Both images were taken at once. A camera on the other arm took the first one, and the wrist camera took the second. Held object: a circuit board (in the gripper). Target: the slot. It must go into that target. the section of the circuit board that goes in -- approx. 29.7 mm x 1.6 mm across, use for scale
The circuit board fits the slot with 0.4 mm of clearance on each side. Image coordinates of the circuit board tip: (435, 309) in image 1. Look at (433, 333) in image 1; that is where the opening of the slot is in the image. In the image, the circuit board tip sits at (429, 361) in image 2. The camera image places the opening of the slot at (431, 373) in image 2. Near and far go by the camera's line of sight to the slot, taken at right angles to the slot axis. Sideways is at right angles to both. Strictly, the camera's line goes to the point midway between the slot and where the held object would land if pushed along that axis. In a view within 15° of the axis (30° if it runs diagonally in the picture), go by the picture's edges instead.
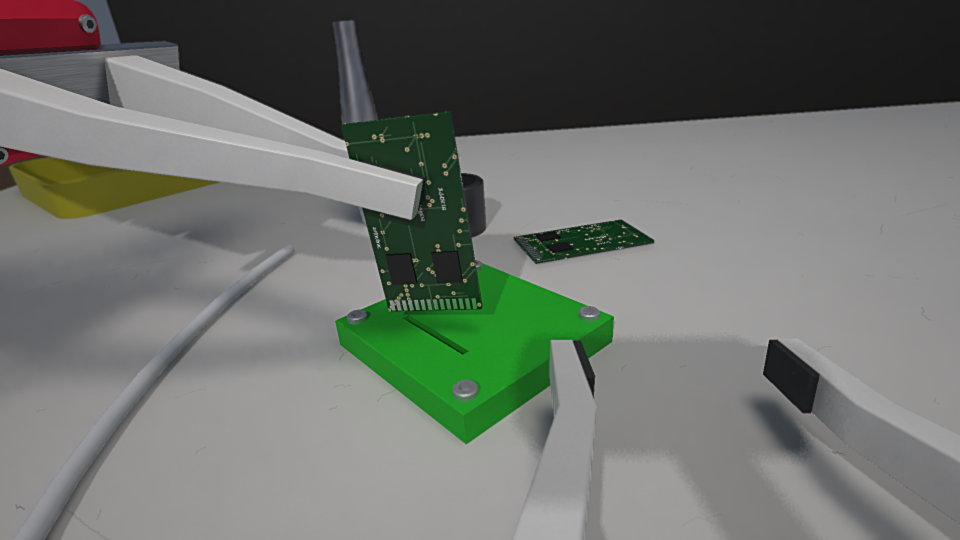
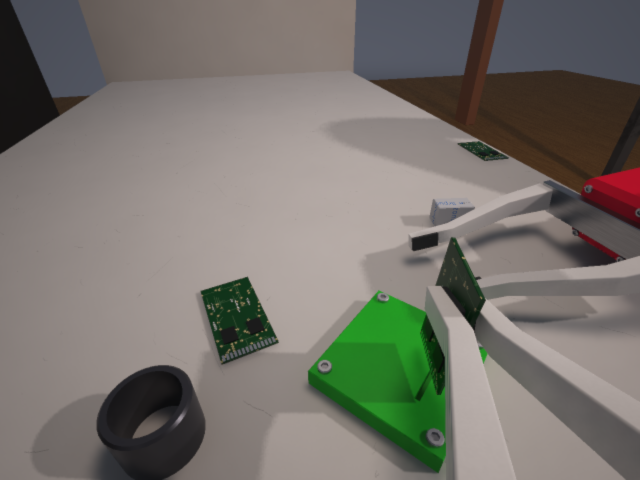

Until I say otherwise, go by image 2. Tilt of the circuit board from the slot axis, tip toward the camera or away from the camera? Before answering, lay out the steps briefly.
Tip at (429, 361)
50 mm back along its center line: (460, 280)
If it were straight, that would be at (453, 273)
The difference has a component of 5.0 px toward the camera
At about 1.76 px/mm, that's 5.0 / 1.76 = 2.8 mm
Its back end leans asin(2.8 / 50) = 3° that way, so its tip points away from the camera
Final answer: Away
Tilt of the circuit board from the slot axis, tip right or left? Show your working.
Tip at (429, 361)
50 mm back along its center line: (460, 280)
If it were straight, that would be at (453, 273)
The difference has a component of 8.9 px right
At about 3.13 px/mm, that's 8.9 / 3.13 = 2.8 mm
Its back end leans asin(2.8 / 50) = 3° that way, so its tip points left
Final answer: Left
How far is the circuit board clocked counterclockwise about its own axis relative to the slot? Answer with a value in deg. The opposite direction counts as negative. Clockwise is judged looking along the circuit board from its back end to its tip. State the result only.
+37
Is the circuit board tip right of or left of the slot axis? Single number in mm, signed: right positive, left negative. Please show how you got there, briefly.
Tip at (429, 361), slot at (431, 373)
Gap along the axis ≈ 7.5 mm
Pushed straight in, it lands at (426, 372)
Its miss has a component of 4.8 px left
Scale that way ≈ 2.44 px/mm
Offset = 4.8 / 2.44 = 2.0 mm
Final answer: -2.0
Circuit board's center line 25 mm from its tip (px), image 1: (419, 234)
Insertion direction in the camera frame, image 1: [0.06, 0.90, 0.43]
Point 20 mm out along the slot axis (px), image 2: (439, 344)
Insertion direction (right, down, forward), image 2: [0.01, 0.82, 0.57]
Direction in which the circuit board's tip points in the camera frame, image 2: [-0.01, 0.78, 0.63]
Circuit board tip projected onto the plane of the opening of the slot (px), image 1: (437, 330)
